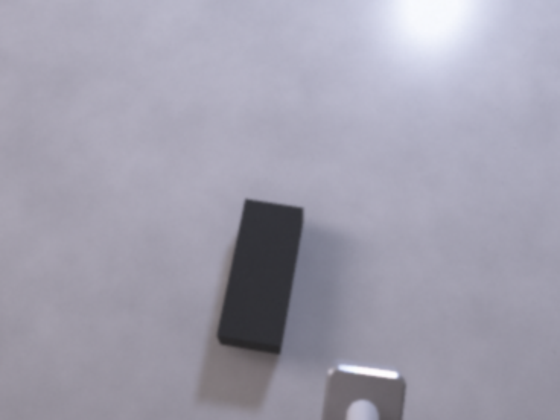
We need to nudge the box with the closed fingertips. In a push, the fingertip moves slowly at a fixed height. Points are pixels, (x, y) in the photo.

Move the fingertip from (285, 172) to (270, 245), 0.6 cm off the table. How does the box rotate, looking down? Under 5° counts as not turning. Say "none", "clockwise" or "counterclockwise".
none
